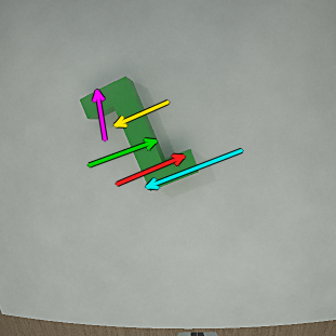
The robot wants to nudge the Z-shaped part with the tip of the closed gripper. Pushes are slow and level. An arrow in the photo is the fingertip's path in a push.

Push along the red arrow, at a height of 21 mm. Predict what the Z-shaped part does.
It slides, and turns counterclockwise by about 35° (seen from above).

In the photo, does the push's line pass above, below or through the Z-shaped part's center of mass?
Below it

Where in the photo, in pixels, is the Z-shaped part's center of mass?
(140, 133)

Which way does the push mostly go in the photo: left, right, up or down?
right
